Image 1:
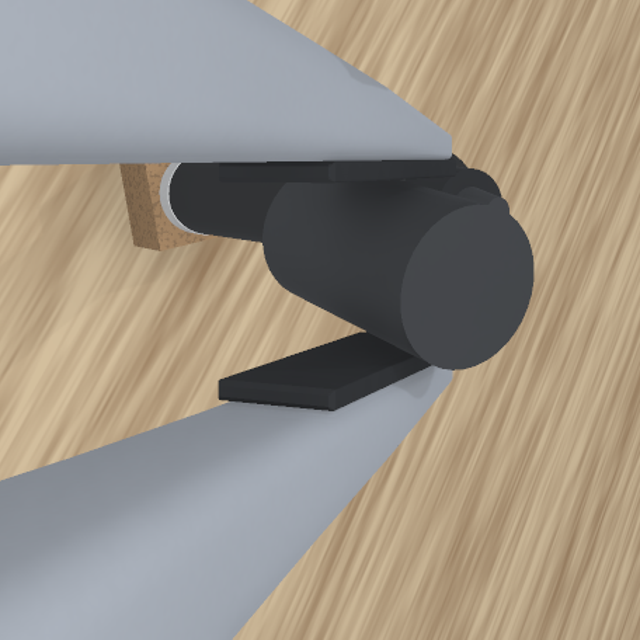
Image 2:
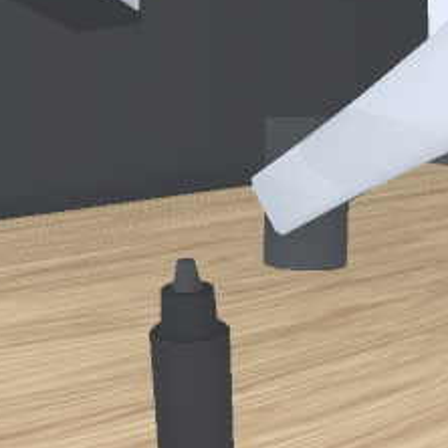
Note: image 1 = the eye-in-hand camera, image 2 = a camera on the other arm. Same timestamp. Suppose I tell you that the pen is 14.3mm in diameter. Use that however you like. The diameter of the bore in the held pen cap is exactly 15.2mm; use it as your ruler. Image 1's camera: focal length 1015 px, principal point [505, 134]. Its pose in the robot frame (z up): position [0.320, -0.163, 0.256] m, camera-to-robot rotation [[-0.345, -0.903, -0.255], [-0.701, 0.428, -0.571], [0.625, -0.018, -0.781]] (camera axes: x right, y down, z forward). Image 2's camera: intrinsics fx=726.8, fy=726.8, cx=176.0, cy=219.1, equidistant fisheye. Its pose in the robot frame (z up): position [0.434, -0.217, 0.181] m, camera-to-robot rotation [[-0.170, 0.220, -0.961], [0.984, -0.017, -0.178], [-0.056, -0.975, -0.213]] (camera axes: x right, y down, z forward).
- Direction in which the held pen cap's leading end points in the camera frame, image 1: [-0.64, -0.12, 0.76]
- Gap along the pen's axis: 2.3 mm
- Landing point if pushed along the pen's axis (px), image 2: [305, 274]

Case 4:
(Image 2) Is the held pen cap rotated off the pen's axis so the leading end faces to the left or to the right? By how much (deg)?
Left, 3°

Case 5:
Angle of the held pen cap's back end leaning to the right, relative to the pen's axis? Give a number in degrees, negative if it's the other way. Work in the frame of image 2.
3
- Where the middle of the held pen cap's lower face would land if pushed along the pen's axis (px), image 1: [316, 229]
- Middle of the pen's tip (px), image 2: [185, 260]

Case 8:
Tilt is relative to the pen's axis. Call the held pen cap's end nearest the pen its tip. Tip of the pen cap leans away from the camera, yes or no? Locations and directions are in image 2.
No
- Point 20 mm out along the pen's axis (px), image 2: [181, 177]
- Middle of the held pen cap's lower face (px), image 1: [325, 230]
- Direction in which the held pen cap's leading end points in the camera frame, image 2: [-0.01, 1.00, 0.09]
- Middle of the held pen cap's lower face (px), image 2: [305, 264]

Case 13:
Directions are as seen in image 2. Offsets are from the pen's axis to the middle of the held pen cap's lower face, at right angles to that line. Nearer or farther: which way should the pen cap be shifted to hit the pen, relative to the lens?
Farther
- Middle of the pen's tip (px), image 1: [498, 211]
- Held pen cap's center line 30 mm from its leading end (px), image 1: [463, 284]

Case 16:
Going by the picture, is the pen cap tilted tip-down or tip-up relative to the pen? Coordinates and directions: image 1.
tip-up
